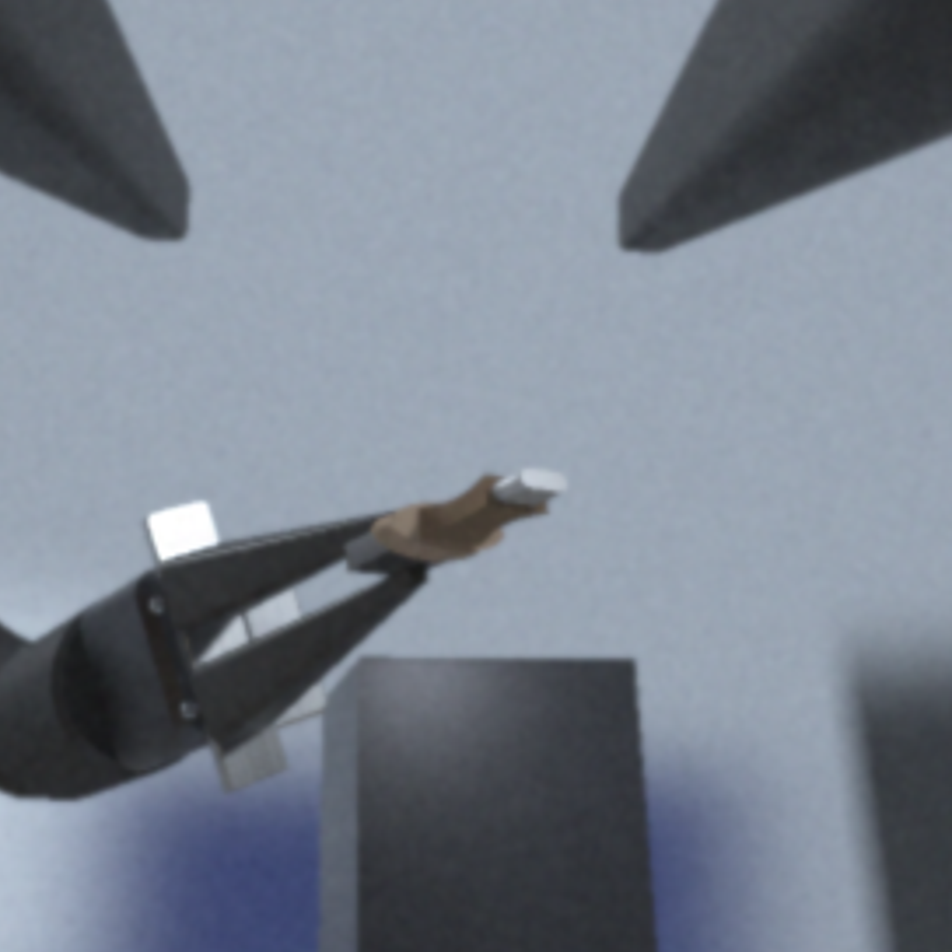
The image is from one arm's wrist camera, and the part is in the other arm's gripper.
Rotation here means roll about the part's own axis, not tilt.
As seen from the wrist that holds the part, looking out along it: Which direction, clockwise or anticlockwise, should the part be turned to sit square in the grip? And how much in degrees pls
20 deg clockwise

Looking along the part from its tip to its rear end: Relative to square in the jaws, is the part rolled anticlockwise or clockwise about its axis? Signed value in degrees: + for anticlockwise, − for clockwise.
-20

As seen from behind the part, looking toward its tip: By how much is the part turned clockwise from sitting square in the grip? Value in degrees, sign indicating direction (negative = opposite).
-20
